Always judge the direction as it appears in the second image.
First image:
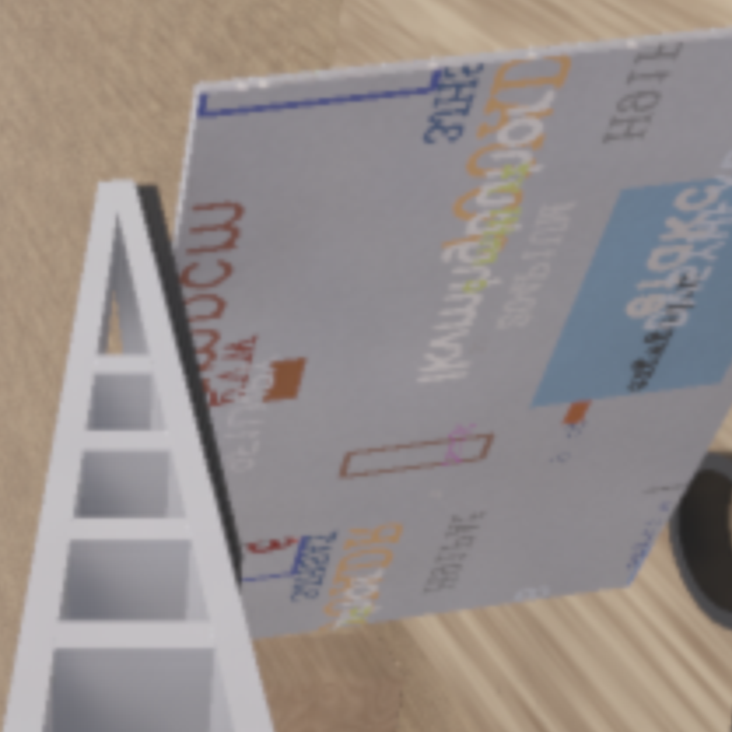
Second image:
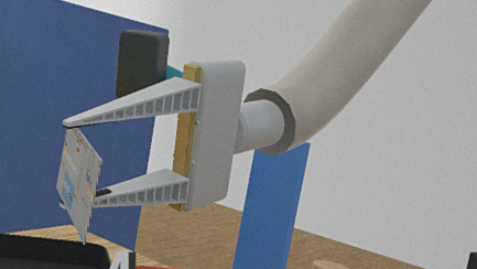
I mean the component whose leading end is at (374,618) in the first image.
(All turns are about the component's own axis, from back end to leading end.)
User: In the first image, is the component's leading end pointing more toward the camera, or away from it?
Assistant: away
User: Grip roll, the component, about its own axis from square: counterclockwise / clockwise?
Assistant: clockwise
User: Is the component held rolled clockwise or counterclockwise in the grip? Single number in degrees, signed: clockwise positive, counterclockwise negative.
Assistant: 7.9
